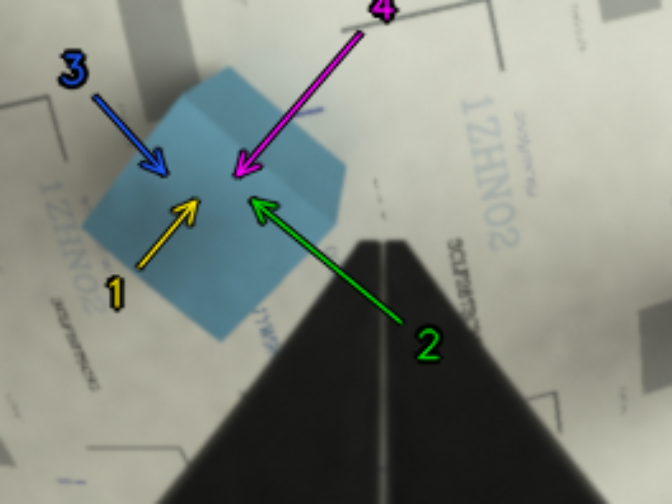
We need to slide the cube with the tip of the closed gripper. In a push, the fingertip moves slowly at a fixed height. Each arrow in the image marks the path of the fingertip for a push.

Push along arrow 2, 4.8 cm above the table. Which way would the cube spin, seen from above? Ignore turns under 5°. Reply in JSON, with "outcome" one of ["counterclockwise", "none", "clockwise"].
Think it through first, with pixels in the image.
The push goes from (401, 322) to (253, 201).
In the image, it goes mostly left.
The center of mass is at (223, 196). Projected to the push's height, it's at (210, 214).
The push's line passes above the center of mass.
Pushing left, above the center of mass, turns it counterclockwise.
Answer: {"outcome": "counterclockwise"}
